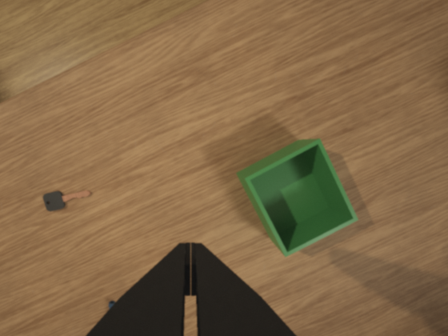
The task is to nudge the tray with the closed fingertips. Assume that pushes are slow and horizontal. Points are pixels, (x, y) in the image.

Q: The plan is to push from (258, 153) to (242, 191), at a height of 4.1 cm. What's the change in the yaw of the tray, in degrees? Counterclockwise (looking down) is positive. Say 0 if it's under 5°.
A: 22

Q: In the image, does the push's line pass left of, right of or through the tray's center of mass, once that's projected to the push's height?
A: Left of it

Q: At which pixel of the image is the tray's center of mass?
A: (290, 193)

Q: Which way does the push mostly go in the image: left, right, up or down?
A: down
